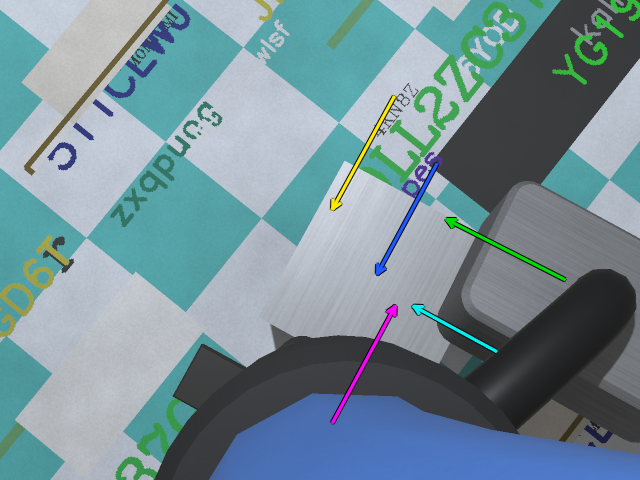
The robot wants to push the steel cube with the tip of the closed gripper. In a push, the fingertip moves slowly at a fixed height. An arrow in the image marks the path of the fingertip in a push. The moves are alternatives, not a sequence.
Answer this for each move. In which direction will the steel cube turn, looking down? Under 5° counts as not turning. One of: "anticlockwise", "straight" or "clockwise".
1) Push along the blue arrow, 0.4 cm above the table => straight
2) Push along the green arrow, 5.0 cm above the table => anticlockwise
